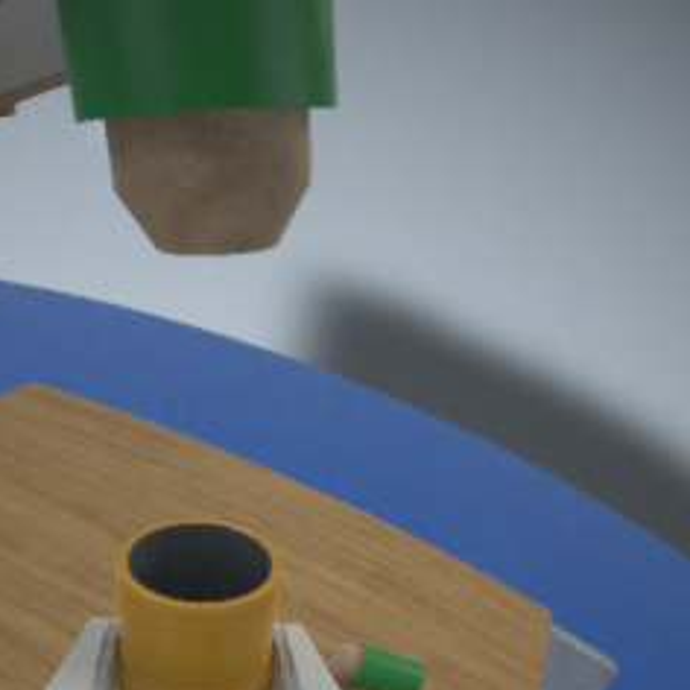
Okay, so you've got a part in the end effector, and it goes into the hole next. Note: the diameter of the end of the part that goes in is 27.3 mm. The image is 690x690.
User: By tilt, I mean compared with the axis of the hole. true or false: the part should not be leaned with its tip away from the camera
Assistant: true
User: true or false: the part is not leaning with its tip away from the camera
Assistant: false
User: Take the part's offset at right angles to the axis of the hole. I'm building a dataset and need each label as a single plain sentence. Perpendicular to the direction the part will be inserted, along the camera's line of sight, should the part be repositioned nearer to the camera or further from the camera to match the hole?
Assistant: It should be repositioned further from the camera.
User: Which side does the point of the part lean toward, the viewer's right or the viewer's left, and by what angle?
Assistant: The viewer's right, 6°
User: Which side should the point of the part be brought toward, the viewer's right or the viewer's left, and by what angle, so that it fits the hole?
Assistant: The viewer's left, 6°
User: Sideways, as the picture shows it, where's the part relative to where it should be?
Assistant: Too far right
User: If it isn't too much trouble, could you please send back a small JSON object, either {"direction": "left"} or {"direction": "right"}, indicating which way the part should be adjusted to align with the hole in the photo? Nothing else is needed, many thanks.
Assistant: {"direction": "left"}
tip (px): (217,243)
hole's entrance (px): (199,559)
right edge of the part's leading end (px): (278,241)
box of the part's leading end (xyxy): [156, 232, 278, 256]
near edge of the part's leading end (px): (218,255)
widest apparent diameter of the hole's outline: 141 px
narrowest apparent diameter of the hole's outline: 77 px
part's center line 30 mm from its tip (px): (200,49)
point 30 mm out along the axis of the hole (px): (205,415)
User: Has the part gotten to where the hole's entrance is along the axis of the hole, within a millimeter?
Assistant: no
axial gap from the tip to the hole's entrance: 60.7 mm
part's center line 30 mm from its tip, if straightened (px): (222,51)
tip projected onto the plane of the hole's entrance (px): (204,575)
